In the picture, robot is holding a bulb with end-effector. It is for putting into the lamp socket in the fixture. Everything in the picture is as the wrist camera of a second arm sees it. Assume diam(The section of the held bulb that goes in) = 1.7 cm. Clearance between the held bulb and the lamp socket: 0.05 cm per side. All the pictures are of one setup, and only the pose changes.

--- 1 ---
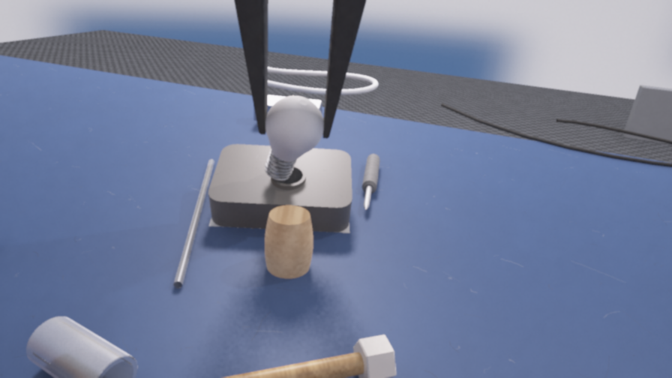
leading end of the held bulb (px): (277, 171)

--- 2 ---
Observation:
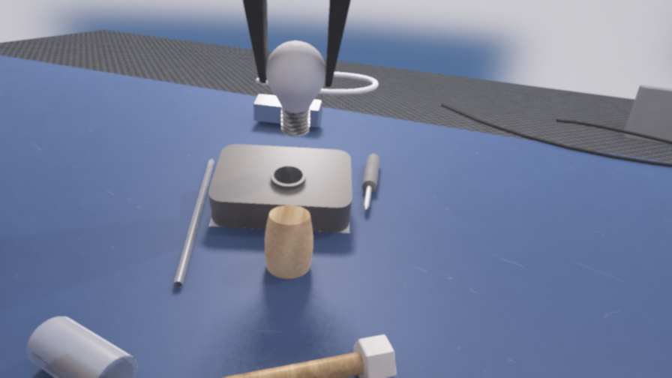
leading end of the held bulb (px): (295, 129)

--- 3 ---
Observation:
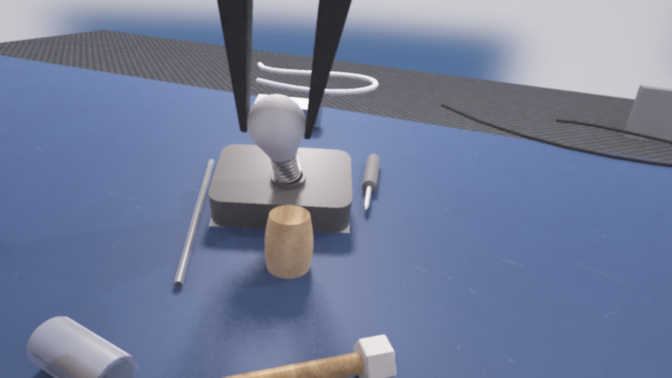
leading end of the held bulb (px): (287, 175)

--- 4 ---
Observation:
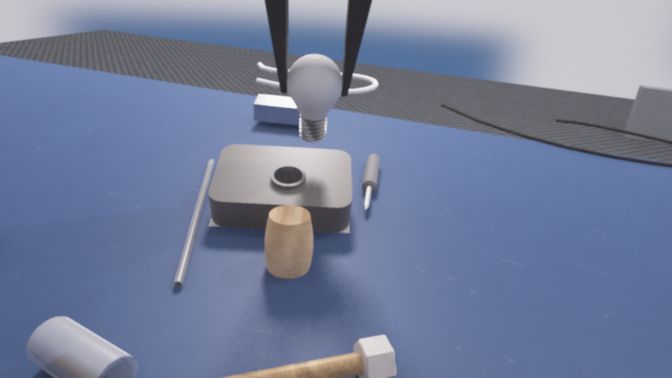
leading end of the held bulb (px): (312, 135)

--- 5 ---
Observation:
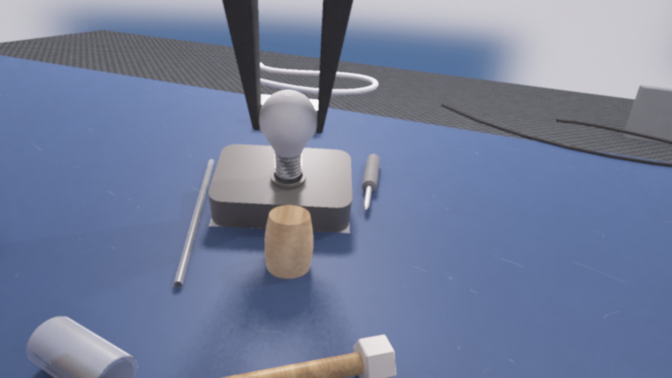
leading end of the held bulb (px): (288, 171)
